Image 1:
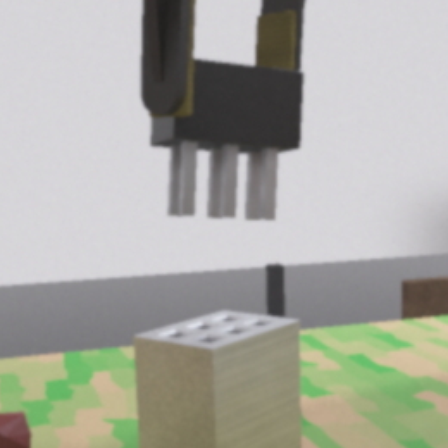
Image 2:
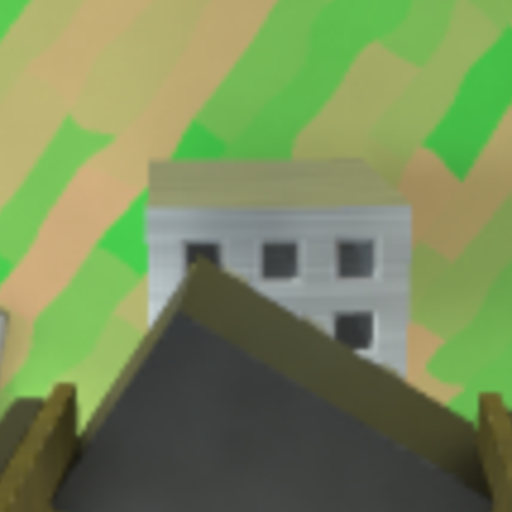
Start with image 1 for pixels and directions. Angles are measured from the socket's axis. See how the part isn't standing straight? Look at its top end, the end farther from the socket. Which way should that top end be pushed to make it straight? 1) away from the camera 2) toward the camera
2
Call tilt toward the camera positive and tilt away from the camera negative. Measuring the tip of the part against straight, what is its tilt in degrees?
+6°
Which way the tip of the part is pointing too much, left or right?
It points too much to the left.
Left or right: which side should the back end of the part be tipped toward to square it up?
Left
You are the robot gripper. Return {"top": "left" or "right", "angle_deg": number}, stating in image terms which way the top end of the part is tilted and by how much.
{"top": "right", "angle_deg": 4}
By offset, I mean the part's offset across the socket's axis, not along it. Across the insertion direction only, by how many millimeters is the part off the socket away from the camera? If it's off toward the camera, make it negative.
+2.4 mm
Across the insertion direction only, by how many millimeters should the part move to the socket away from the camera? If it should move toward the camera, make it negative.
-2.4 mm
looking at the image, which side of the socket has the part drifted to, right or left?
right
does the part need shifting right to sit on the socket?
no
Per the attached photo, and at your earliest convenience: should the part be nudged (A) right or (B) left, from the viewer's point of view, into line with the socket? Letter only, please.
B
